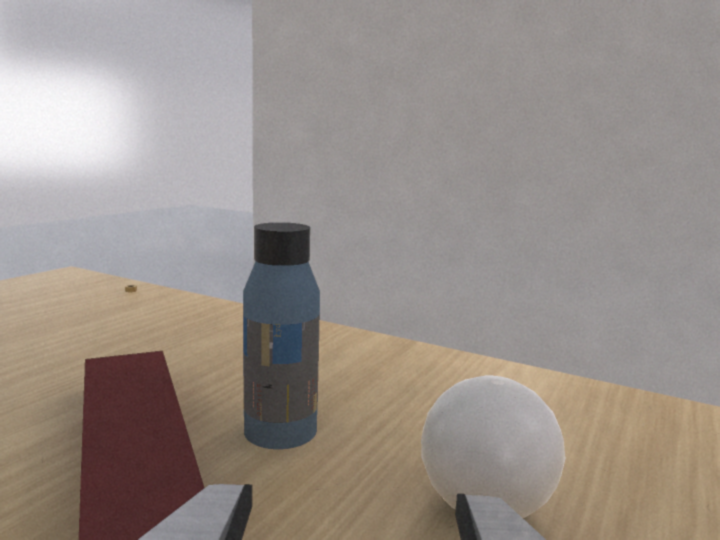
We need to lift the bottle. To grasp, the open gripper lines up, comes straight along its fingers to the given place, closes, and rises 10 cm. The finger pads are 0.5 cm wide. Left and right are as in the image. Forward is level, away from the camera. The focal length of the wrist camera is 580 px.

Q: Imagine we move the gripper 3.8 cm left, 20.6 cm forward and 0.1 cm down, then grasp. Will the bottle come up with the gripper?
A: Yes.
